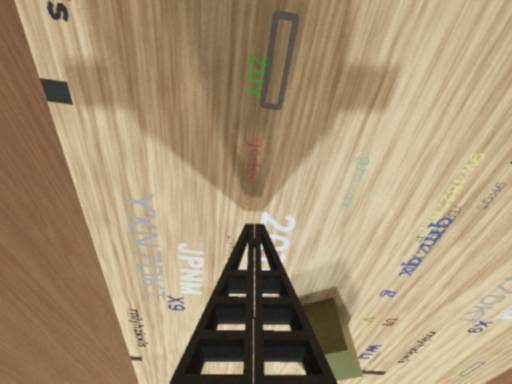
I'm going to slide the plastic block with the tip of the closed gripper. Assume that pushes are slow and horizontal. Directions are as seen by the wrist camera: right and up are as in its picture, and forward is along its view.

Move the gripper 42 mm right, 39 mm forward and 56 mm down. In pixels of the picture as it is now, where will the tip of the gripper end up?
[331, 321]

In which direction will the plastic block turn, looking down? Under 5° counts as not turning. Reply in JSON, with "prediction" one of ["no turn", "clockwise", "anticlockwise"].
{"prediction": "clockwise"}

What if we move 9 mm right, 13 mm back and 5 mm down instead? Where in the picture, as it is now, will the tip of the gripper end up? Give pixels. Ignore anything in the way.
[282, 248]

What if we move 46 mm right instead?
[371, 229]
